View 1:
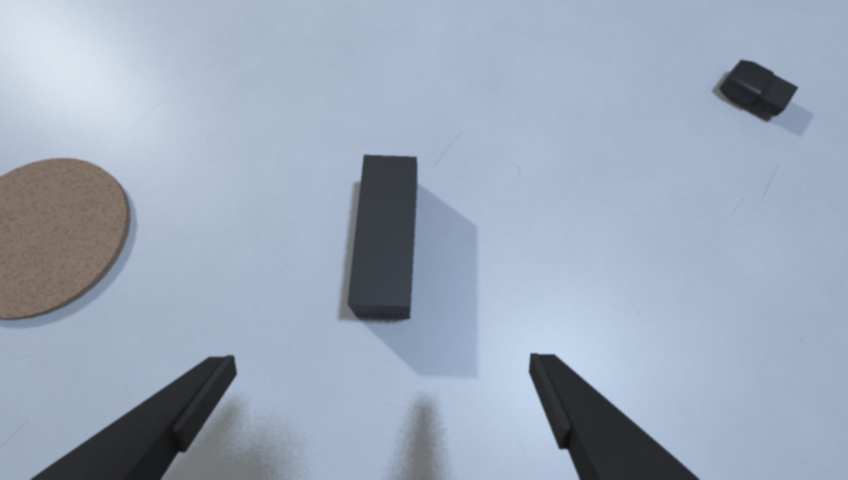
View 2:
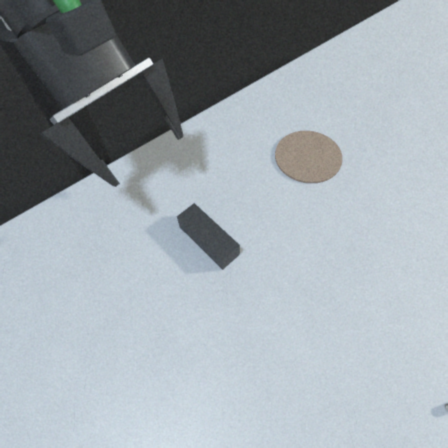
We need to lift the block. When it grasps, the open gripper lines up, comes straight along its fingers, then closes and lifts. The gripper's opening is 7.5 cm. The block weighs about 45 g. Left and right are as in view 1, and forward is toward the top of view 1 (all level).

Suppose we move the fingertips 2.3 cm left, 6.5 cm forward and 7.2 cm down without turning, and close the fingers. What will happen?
It's held firmly, and lifts cleanly.

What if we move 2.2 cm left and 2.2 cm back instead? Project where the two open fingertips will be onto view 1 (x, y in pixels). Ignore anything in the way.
(128, 461) and (444, 458)

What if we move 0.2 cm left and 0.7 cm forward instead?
(232, 336) and (518, 334)

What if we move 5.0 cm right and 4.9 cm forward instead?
(432, 193) and (682, 192)

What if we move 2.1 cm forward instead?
(248, 283) and (521, 282)

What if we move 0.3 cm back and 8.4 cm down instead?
(312, 391) and (485, 389)

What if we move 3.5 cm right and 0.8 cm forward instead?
(372, 331) and (657, 329)

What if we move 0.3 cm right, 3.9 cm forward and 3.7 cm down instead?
(302, 265) and (505, 264)
